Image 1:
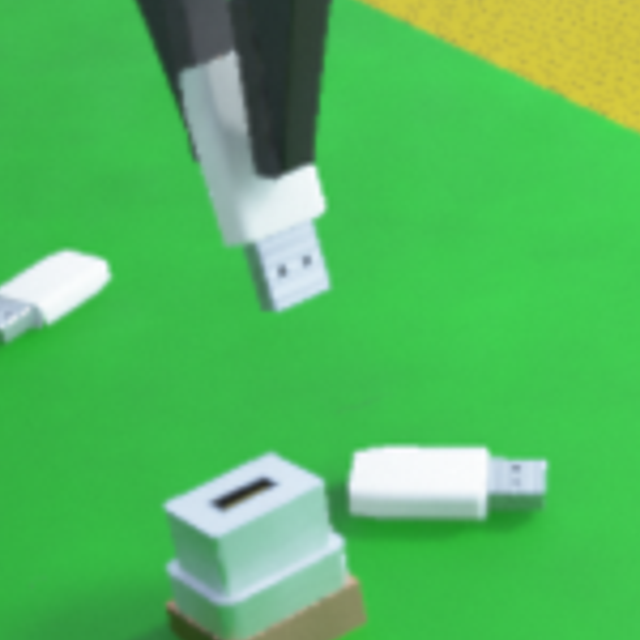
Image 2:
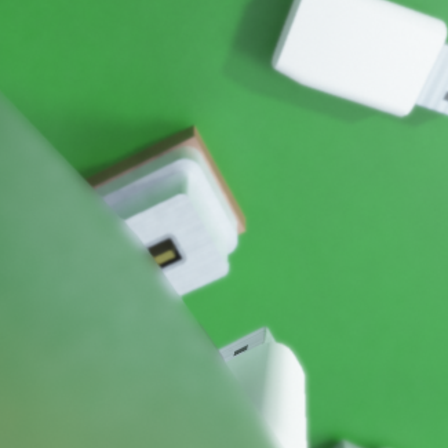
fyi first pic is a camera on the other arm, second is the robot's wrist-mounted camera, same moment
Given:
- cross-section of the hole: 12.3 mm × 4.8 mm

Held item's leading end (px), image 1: (296, 300)
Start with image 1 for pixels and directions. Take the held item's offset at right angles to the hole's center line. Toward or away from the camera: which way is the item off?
Away from the camera
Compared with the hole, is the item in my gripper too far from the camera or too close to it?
It's too far from the camera.
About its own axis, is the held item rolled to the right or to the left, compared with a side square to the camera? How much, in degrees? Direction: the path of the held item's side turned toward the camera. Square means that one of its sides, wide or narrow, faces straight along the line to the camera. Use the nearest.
Hard to tell from this view: probably between 13 degrees right and 41 degrees right. I'd look again from closer, or from another side.
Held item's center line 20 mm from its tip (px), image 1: (261, 180)
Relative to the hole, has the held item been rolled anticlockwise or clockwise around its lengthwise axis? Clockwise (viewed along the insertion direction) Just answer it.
Anticlockwise
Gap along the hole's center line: 33 mm
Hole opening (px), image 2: (146, 262)
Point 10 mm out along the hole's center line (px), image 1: (234, 444)
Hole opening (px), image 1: (243, 493)
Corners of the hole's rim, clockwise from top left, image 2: (108, 265), (170, 236), (183, 259), (122, 287)
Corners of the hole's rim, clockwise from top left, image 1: (208, 503), (263, 476), (278, 484), (223, 511)
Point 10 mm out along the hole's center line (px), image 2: (140, 288)
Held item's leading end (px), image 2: (235, 359)
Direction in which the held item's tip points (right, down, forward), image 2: [0.11, -0.20, 0.97]
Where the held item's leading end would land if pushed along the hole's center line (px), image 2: (230, 254)
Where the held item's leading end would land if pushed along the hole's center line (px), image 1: (321, 473)
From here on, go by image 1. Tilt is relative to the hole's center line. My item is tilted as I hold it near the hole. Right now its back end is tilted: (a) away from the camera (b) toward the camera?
a
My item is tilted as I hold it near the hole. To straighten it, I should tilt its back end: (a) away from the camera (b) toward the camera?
b
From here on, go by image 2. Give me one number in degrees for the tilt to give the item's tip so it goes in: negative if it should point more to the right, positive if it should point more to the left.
+7°
